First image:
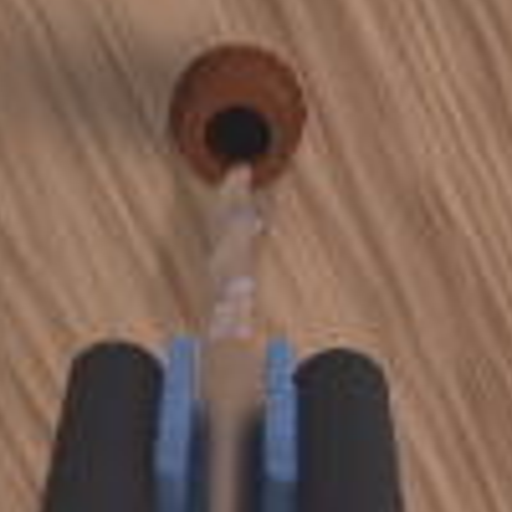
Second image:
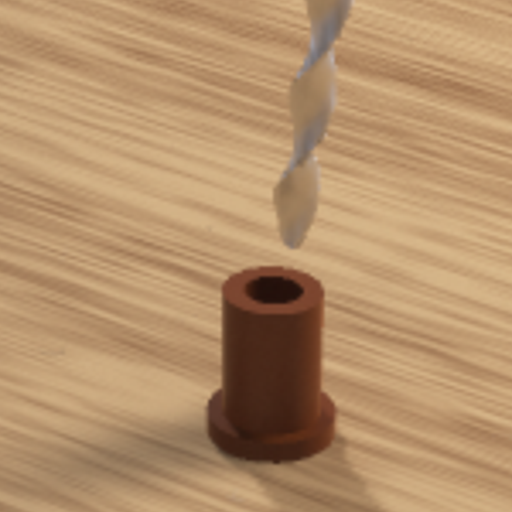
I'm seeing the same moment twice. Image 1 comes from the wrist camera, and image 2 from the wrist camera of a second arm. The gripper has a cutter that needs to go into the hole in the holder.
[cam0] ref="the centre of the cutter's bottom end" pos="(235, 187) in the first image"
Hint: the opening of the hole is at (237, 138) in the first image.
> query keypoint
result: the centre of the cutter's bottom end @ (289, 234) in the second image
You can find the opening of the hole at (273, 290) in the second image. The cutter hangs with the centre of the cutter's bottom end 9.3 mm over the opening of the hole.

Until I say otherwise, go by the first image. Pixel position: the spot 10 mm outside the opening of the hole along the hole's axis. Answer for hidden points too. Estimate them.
(237, 154)
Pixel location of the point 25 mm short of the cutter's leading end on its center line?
(231, 300)
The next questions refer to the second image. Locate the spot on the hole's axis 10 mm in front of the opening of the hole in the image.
(274, 216)
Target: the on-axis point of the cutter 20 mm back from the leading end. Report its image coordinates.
(312, 97)
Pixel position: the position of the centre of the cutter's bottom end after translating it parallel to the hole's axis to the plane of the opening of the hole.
(288, 303)
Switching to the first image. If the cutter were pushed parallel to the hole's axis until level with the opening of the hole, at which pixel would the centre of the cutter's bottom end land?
(236, 171)
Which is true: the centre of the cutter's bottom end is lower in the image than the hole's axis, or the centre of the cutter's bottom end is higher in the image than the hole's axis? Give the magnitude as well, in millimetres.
3.7 mm lower
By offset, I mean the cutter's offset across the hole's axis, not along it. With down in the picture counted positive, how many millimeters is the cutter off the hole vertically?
3.7 mm
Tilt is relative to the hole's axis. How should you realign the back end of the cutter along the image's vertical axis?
Tilt it up
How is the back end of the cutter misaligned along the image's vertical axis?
Tilted down
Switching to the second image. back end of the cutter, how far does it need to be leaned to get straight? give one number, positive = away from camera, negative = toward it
+11°
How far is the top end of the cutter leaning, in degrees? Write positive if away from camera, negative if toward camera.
-11°
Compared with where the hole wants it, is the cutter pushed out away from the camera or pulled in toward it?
Pulled in
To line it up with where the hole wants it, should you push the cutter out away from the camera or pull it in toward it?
Push out
